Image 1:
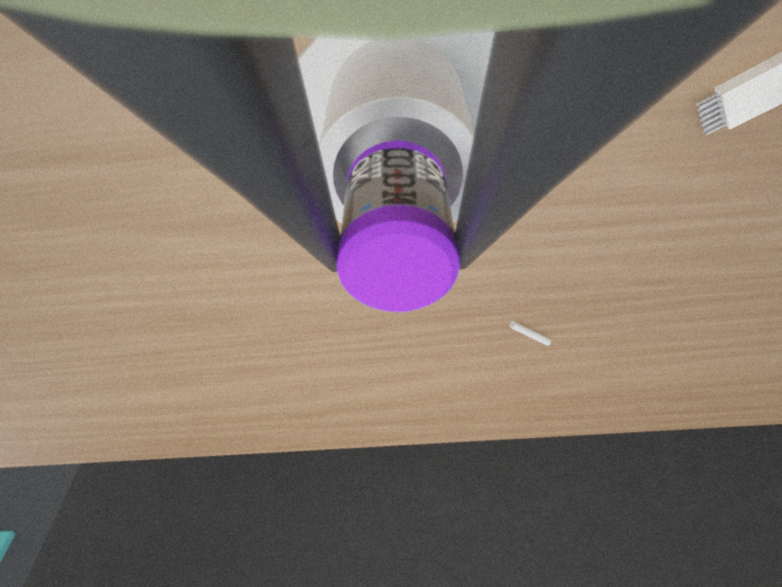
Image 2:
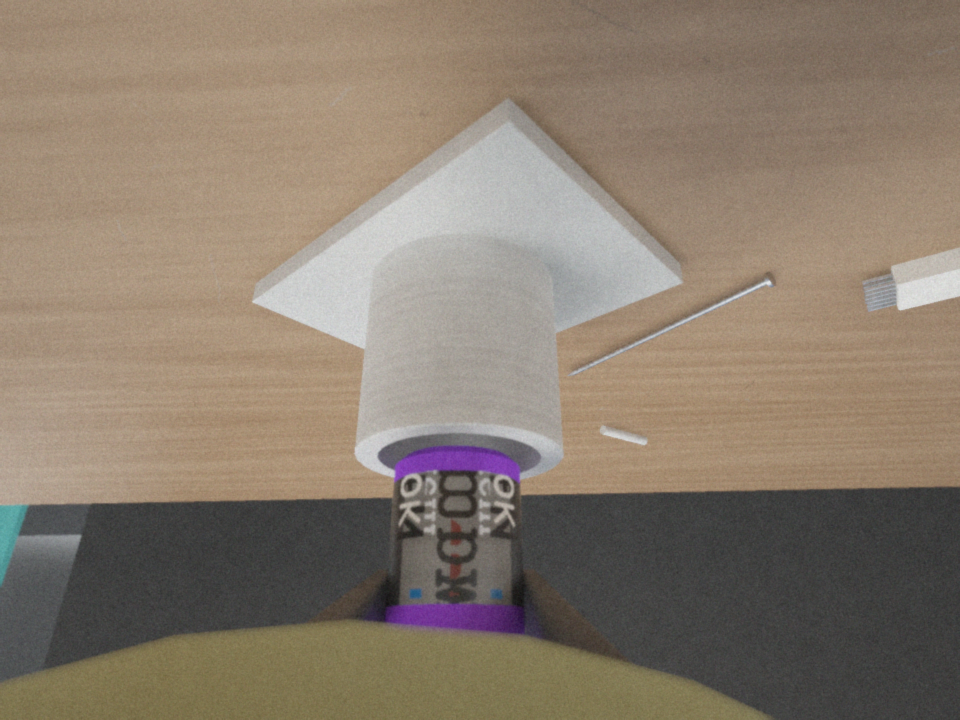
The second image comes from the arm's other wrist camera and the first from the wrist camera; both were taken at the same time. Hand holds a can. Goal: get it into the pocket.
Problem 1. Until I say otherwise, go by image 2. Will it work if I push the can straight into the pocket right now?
Yes. It's lined up and straight, so guide it straight in.
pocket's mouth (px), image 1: (397, 179)
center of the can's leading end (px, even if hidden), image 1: (396, 183)
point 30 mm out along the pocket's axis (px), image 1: (399, 244)
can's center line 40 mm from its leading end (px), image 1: (398, 274)
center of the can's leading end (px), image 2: (457, 461)
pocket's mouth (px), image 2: (459, 459)
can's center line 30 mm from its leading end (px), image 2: (455, 596)
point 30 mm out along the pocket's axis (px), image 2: (457, 595)
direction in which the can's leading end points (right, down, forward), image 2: [0.00, -0.90, 0.44]
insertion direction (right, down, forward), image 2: [0.00, -0.90, 0.44]
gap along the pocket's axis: 0.2 mm
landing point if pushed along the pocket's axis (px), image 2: (457, 461)
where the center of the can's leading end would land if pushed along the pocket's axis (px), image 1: (396, 182)
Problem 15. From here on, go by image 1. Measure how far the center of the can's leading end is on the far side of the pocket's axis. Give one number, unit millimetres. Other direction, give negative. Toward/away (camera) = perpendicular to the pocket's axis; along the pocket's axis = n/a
1.2
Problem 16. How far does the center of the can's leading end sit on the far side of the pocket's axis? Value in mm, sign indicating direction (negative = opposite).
1.2
